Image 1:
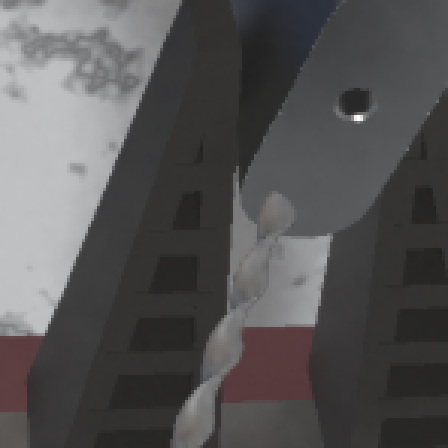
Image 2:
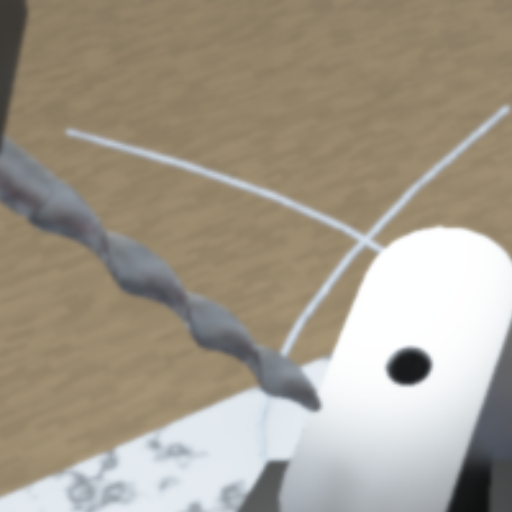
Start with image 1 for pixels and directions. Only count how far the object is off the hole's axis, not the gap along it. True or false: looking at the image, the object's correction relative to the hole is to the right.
True

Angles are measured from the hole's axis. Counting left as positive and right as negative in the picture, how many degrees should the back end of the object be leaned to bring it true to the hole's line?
-21°

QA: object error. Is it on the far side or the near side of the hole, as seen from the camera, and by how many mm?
Far side, 5.0 mm

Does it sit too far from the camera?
Yes.

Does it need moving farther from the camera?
No.
